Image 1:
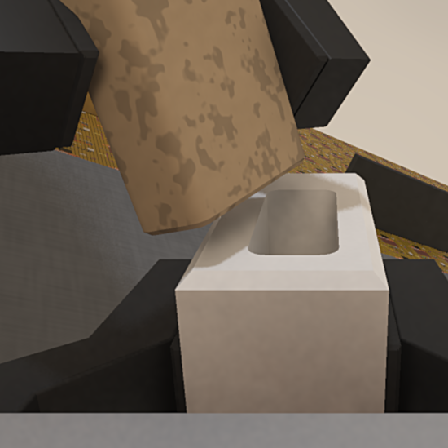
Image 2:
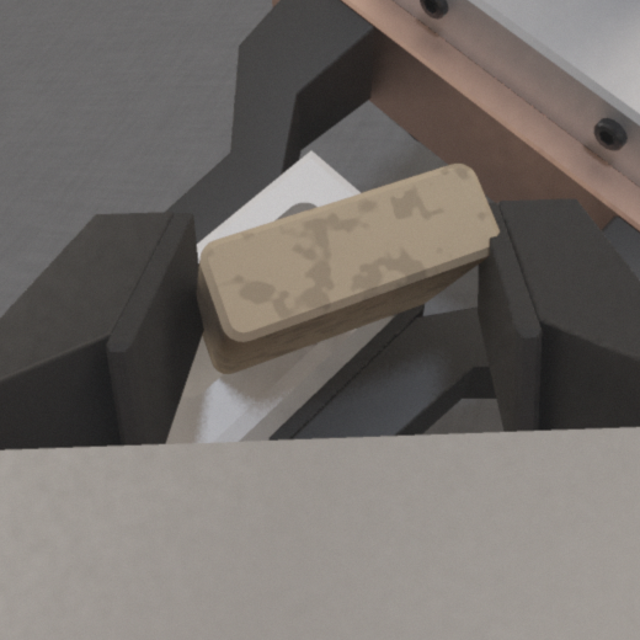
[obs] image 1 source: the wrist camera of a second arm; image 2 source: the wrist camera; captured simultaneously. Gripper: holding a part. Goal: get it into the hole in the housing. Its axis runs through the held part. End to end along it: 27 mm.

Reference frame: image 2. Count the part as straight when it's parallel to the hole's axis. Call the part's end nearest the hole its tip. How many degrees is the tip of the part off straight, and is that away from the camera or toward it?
14°, away from the camera
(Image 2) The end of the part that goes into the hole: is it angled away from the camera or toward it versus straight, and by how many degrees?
Away from the camera, 14°
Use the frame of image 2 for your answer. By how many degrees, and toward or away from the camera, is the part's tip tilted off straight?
14 degrees, away from the camera.
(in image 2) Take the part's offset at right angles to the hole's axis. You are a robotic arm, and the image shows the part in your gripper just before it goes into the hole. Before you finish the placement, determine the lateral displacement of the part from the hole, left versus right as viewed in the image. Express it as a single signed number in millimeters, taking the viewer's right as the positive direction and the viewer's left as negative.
+8 mm
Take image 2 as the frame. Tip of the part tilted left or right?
Left
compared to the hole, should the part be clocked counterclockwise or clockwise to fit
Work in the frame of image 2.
counterclockwise
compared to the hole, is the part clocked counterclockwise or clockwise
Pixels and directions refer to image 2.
clockwise
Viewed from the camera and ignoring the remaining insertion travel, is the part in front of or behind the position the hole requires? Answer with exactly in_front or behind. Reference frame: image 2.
in_front
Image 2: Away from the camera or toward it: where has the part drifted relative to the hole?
Toward it
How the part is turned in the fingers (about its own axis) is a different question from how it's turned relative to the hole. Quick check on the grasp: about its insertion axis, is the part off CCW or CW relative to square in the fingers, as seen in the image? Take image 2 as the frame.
CCW
